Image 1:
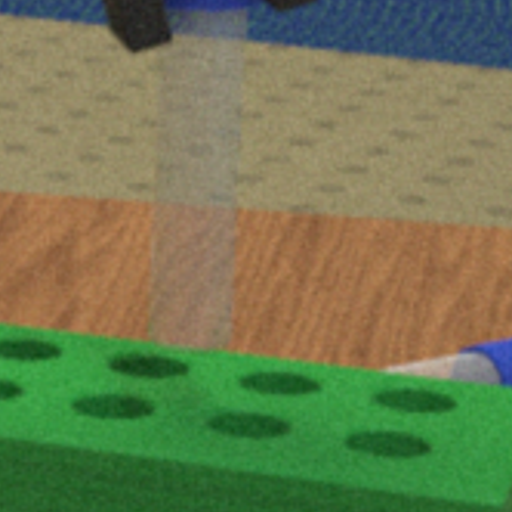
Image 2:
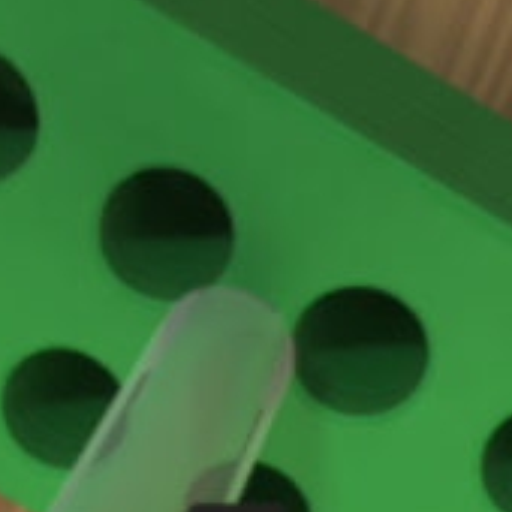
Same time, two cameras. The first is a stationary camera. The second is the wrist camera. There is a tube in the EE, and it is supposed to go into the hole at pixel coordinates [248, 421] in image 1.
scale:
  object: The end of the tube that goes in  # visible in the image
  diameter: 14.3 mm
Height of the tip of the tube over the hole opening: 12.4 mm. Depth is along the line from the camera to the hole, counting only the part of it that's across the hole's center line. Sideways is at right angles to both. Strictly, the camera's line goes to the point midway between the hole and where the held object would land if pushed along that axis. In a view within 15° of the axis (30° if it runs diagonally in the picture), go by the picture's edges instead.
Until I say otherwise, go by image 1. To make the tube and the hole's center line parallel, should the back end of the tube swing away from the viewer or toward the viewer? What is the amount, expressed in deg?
0 degrees

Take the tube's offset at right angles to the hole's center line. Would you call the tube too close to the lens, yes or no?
No

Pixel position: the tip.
(189, 342)

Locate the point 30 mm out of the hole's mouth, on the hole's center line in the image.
(256, 255)

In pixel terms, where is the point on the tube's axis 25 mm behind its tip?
(194, 203)

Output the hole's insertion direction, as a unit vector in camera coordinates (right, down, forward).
[0.00, 0.97, 0.25]

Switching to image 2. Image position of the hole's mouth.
(164, 237)

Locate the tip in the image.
(226, 349)

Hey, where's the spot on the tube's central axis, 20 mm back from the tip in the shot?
(187, 426)

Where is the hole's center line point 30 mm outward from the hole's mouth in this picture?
(97, 337)

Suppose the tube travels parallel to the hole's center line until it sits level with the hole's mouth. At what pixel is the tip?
(247, 307)

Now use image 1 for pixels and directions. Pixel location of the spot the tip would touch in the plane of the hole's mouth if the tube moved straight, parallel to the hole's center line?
(186, 409)

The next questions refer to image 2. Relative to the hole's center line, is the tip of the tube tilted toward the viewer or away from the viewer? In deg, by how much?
0 degrees
